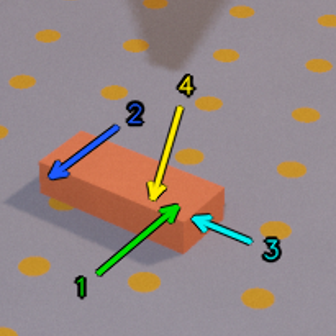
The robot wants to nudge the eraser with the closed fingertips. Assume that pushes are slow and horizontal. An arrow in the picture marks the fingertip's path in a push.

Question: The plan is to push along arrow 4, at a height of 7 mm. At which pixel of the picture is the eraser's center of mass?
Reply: (130, 190)

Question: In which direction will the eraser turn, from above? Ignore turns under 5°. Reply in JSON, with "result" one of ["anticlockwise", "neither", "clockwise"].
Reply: {"result": "clockwise"}
